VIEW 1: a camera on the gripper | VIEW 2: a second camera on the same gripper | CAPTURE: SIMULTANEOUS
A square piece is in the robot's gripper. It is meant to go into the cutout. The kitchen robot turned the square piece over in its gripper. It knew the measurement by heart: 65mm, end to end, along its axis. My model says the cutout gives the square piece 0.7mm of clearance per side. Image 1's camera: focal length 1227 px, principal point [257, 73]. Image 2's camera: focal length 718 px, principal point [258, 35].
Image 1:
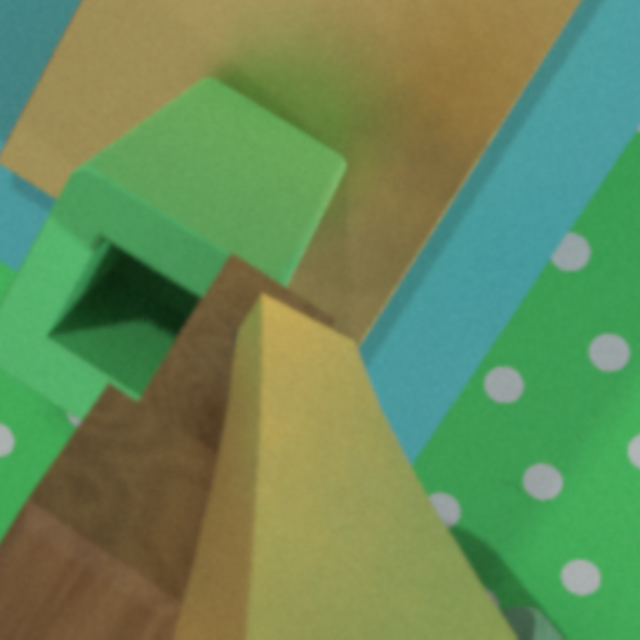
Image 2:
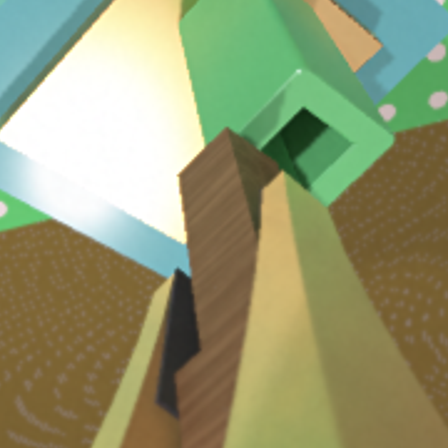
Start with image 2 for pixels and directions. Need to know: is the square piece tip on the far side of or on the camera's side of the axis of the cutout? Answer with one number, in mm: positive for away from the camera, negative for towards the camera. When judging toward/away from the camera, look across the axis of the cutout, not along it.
-6.7
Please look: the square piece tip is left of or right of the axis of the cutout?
Left
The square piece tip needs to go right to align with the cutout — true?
Yes
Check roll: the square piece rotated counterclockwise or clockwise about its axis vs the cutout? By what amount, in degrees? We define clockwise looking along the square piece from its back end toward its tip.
Clockwise, 2 degrees
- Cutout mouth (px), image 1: [124, 322]
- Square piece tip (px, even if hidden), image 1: [253, 330]
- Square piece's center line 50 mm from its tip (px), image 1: [137, 575]
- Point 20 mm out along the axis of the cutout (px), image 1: [69, 389]
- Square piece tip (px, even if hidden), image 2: [227, 166]
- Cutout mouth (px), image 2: [304, 152]
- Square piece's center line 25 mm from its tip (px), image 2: [248, 255]
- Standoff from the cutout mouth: 4.4 mm
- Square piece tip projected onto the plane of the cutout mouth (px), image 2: [223, 153]
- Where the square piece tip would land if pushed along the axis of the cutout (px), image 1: [260, 317]
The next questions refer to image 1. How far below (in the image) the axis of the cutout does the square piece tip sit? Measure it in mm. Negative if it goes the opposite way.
-1.9
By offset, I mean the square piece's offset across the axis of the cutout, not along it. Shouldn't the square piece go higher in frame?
No
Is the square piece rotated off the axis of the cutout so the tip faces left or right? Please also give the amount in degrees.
Left, 1 degree
